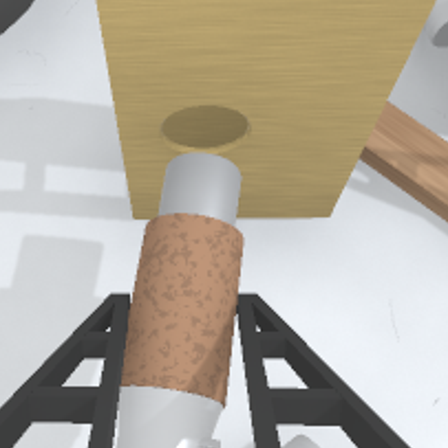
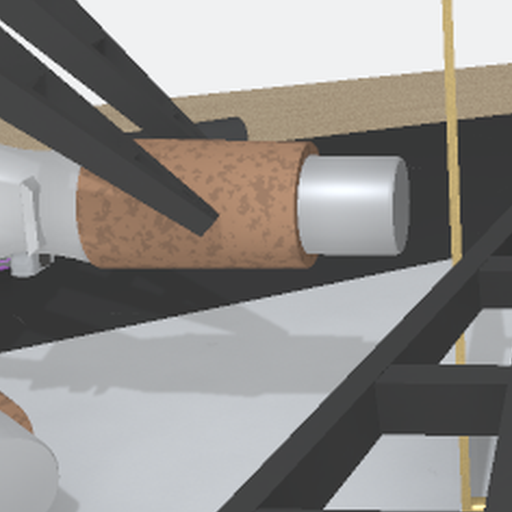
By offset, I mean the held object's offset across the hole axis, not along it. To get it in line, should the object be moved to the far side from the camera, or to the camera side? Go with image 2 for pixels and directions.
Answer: To the camera side, 1 mm.
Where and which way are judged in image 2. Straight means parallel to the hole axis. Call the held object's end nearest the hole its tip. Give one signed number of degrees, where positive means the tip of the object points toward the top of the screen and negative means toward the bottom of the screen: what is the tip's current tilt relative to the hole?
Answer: -3
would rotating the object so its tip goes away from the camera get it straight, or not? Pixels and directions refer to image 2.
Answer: yes
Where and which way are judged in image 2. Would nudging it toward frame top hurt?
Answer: No
